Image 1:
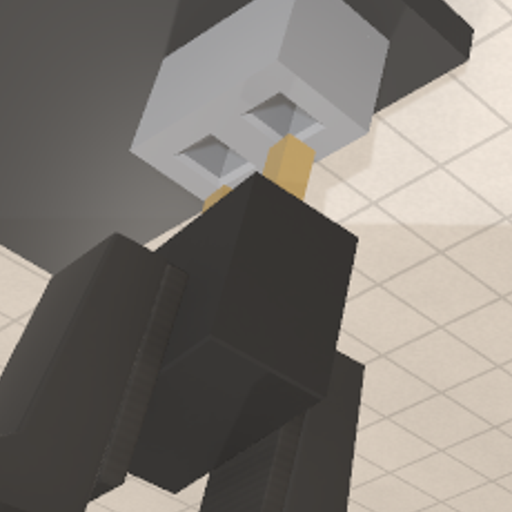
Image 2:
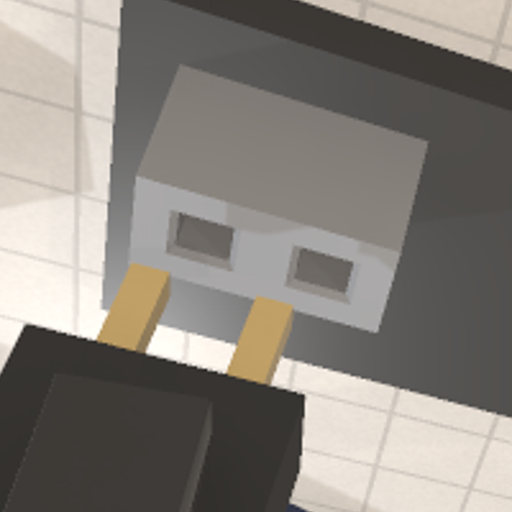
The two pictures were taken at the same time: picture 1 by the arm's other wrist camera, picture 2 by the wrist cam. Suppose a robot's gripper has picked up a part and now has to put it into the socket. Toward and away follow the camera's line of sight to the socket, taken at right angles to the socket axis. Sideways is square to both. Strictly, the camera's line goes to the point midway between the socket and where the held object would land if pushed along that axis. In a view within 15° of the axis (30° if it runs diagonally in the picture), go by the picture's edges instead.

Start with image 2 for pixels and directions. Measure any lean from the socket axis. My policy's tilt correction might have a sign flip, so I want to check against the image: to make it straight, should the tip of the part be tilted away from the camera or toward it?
The tip should be tilted away from the camera.

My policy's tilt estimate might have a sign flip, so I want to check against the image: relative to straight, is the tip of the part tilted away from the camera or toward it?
The tip is tilted toward the camera.

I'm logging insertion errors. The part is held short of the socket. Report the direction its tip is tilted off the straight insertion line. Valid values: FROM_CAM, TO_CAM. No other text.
TO_CAM

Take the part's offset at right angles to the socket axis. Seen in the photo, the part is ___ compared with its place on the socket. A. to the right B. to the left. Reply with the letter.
B

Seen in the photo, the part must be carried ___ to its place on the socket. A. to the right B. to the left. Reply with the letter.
A

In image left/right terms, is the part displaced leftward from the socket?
Yes

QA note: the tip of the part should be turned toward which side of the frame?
Left

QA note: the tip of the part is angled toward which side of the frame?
Right

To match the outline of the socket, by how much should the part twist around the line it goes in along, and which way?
Clockwise, 5°.

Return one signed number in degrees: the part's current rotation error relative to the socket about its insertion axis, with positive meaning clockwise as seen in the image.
-5
